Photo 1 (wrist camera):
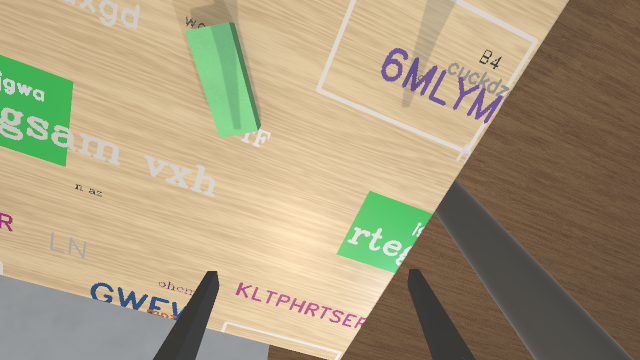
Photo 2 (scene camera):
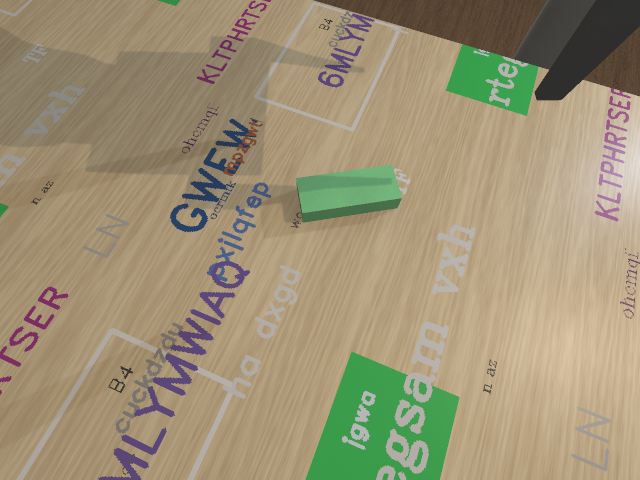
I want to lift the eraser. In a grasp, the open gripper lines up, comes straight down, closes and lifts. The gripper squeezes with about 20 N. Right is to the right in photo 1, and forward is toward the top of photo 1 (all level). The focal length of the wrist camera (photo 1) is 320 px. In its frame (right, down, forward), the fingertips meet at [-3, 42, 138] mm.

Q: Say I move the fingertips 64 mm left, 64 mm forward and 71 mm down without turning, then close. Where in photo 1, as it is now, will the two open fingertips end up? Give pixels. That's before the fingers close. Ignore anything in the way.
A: [118, 97] and [270, 97]

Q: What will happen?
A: It's held firmly, and lifts cleanly.

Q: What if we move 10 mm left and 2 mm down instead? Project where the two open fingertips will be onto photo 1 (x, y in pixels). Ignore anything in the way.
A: [195, 275] and [383, 273]

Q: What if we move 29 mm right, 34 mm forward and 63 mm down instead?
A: [292, 153] and [436, 153]
